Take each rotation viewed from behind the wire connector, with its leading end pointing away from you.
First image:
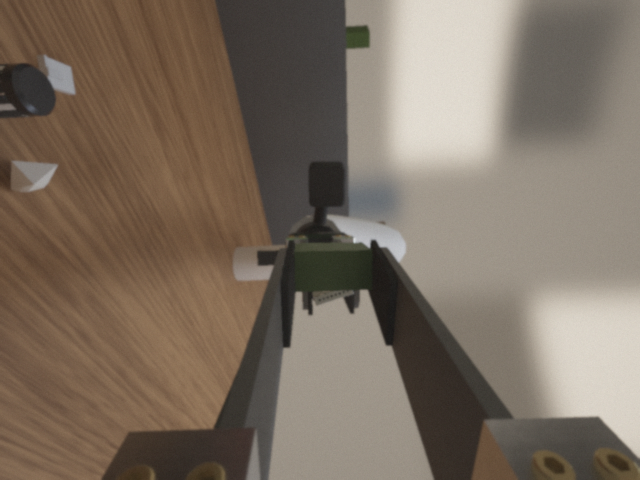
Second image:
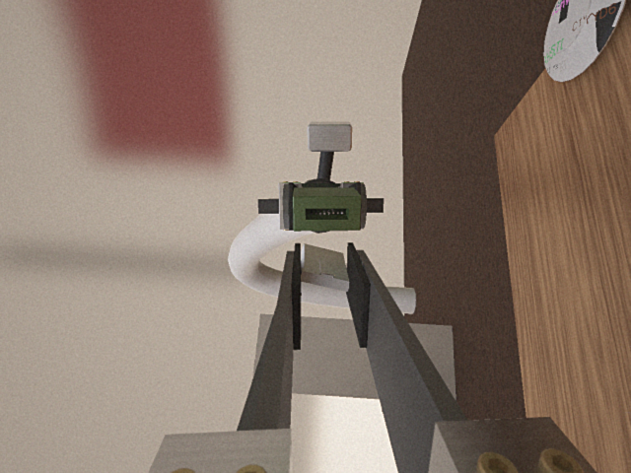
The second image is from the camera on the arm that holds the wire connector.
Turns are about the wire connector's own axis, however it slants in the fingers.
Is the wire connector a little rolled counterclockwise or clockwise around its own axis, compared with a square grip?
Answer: Clockwise
